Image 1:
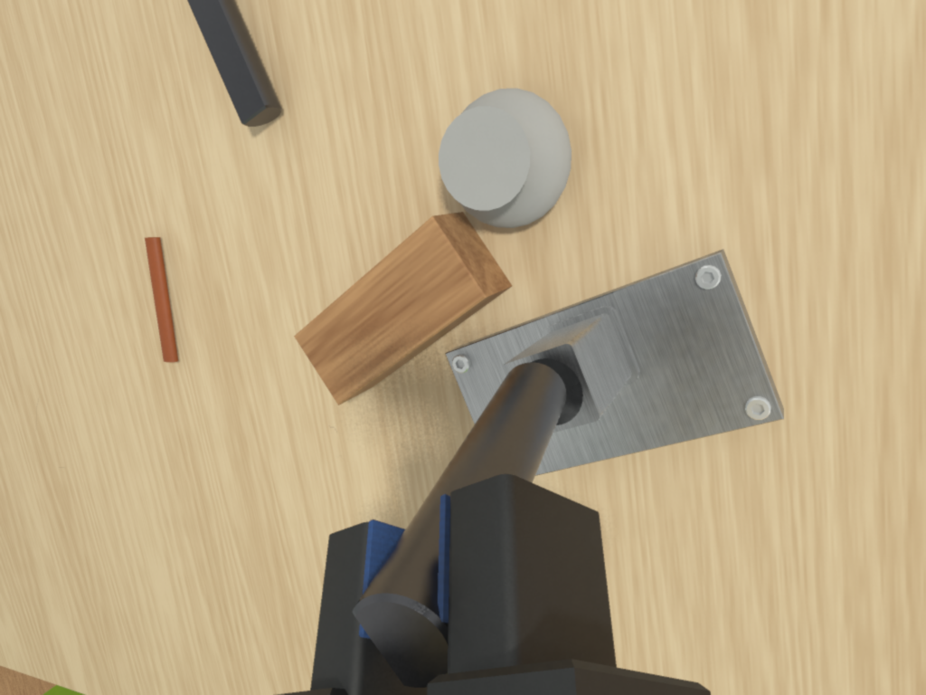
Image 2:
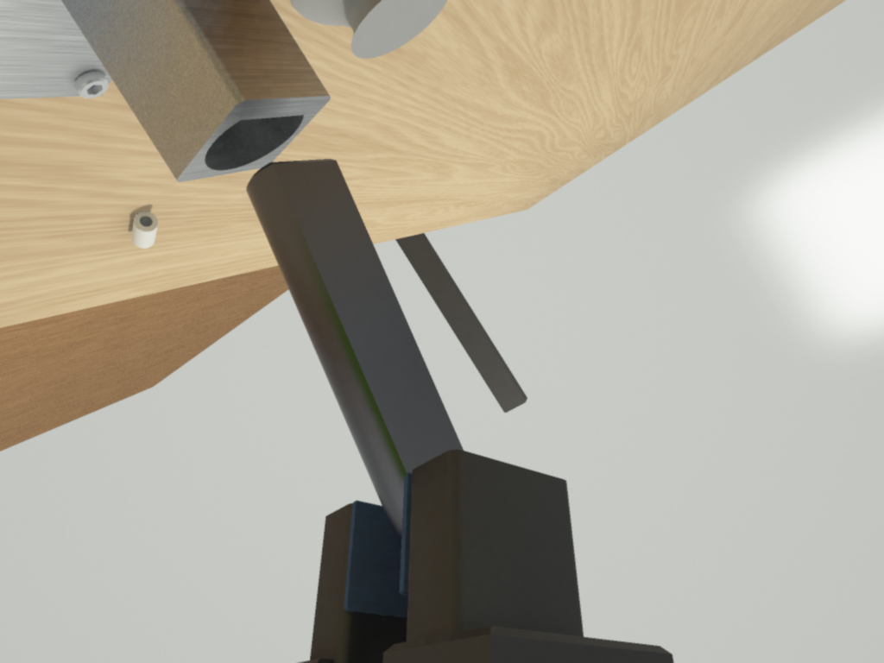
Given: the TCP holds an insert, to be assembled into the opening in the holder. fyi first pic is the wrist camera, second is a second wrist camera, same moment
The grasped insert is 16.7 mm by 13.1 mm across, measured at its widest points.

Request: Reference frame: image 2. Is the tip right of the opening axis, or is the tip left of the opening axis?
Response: right
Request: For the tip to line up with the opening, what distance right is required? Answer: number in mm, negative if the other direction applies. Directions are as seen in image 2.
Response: -2.0
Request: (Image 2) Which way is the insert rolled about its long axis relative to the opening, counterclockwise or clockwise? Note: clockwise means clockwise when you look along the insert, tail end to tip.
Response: counterclockwise
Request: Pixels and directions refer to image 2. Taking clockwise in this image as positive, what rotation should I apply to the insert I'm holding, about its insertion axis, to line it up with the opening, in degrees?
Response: +7°
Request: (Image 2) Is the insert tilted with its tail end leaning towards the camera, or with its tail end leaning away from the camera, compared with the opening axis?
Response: towards
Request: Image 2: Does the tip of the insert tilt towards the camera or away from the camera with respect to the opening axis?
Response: away
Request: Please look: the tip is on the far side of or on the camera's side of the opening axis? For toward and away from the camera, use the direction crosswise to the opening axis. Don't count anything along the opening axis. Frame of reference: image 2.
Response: far side
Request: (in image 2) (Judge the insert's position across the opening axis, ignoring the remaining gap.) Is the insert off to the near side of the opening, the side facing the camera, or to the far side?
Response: far
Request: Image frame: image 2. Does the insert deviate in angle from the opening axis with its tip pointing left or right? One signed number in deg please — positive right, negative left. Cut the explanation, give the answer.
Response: 9
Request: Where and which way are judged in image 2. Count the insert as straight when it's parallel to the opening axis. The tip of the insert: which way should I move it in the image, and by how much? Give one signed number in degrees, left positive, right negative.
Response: 9°
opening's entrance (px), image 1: (548, 392)
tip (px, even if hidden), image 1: (535, 390)
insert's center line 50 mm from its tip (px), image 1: (477, 498)
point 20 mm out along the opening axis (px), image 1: (522, 417)
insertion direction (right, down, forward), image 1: [0.44, -0.24, 0.87]
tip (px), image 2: (290, 171)
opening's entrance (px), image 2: (255, 138)
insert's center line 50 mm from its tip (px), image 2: (404, 433)
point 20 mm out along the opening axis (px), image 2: (318, 237)
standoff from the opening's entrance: 7.3 mm
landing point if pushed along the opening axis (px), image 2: (268, 136)
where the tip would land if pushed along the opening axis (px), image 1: (544, 382)
